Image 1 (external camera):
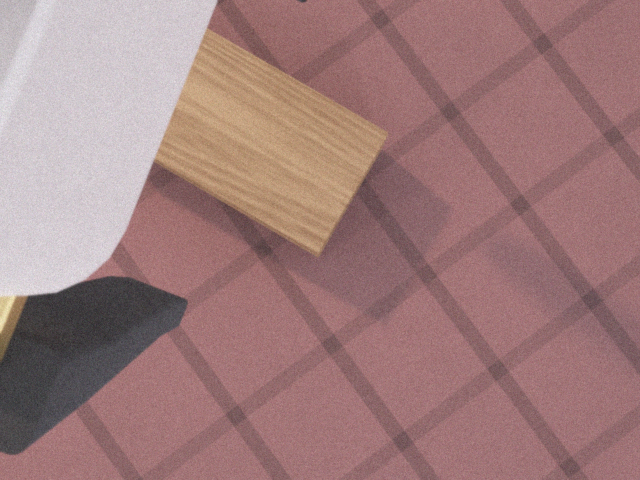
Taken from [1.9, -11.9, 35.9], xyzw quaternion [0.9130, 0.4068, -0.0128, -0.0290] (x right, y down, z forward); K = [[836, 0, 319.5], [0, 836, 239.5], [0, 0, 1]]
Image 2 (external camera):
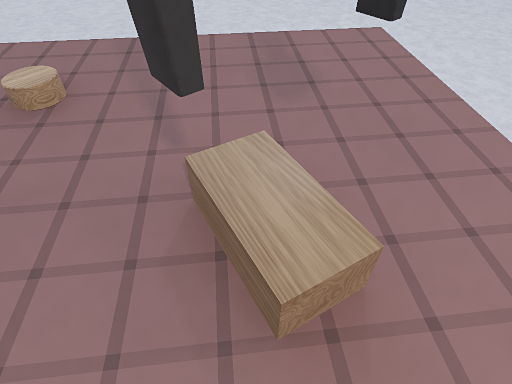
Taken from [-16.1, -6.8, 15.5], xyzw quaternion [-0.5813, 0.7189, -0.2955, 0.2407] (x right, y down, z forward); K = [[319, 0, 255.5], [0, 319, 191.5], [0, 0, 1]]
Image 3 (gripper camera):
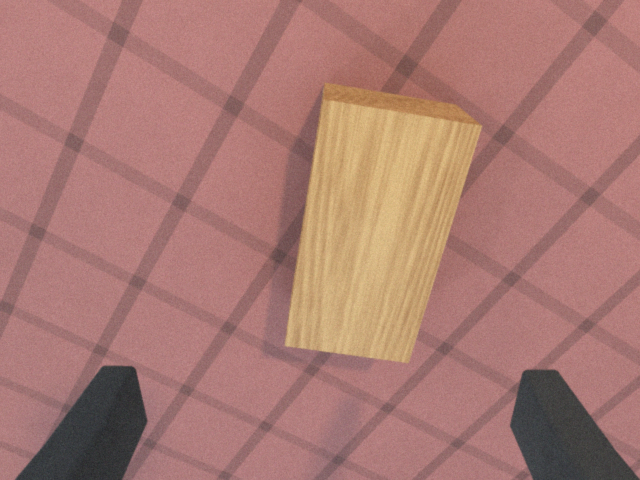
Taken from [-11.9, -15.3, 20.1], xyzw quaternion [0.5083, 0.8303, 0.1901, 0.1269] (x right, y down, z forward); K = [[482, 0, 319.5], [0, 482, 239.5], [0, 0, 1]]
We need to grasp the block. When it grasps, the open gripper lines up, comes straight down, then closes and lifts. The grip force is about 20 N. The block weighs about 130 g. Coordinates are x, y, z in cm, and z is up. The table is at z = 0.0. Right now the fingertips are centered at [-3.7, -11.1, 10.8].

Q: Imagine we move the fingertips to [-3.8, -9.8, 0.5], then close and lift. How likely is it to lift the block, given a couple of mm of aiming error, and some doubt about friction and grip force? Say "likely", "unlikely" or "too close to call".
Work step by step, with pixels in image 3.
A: Open fingertips: [247, 239] and [460, 240]
Their height above the table: 0.5 cm
Way in: clear.
The fingers overlap it by 3.2 cm from their tips.
Width at the pads: 5.7 cm
Once gripped, the pads press on it about 10° from head-on.
Weight: about 130 g
Center of mass: [368, 228], 1.2 cm horizontally from the middle of where it's gripped
The pads can hold that.
Answer: likely
